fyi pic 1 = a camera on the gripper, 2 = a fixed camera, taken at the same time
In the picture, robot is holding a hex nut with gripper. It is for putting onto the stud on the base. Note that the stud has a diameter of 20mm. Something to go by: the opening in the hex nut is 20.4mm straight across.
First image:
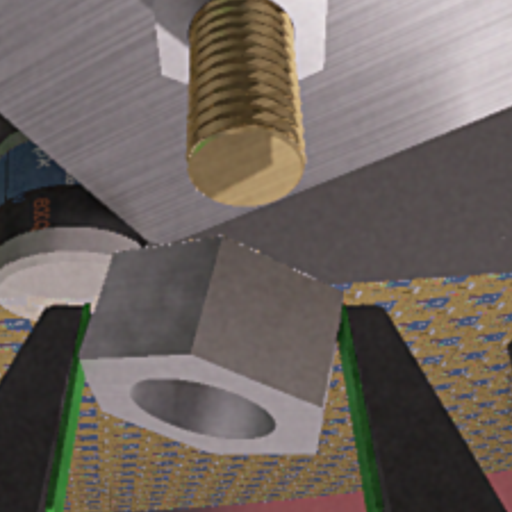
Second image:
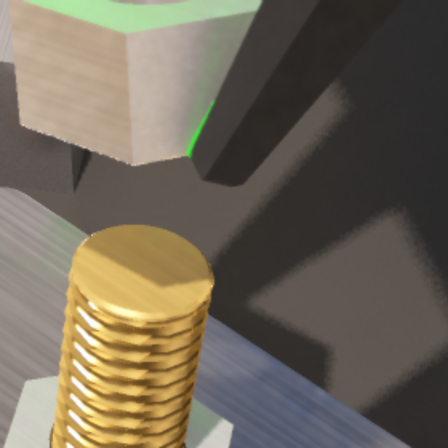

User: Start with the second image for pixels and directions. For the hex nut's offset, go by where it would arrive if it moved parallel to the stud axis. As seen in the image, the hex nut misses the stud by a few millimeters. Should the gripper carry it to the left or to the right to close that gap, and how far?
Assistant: To the right, 1 mm
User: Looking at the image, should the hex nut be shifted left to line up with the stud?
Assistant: No
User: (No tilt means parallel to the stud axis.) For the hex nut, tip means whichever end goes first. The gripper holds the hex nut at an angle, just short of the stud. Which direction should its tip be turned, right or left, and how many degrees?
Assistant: Left, 9.8 degrees
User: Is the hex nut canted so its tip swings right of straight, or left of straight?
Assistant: Right
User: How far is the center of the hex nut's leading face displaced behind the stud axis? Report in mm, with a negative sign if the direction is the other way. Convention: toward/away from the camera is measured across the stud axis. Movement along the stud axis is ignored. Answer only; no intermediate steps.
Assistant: +3
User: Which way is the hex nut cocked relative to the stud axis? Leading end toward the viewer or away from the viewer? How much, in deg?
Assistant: toward, 10.5°
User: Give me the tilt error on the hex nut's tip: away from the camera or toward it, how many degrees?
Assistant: Toward the camera, 10.5°
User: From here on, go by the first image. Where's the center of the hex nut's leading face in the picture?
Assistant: [230, 303]
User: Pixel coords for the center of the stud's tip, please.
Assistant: [245, 171]
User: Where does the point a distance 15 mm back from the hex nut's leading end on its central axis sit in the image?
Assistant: [205, 397]
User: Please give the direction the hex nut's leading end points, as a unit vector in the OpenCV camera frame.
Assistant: [0.23, -0.79, 0.57]
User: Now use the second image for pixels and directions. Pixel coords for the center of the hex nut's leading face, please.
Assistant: [159, 100]
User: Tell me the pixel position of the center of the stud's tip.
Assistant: [143, 268]
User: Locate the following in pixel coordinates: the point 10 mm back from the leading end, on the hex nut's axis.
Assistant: [156, 26]
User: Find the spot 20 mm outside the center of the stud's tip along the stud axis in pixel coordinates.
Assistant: [159, 149]
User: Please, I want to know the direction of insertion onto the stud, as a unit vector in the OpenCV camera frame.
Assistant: [-0.16, 0.64, 0.75]
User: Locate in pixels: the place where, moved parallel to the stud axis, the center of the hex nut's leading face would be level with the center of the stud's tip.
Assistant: [138, 254]
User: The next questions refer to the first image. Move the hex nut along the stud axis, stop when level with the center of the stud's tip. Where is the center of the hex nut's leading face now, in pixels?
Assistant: [228, 170]
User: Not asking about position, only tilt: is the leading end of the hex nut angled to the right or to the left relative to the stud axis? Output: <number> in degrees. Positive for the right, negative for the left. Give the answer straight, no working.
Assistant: +13.5
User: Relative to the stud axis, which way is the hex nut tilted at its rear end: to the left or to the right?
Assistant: left
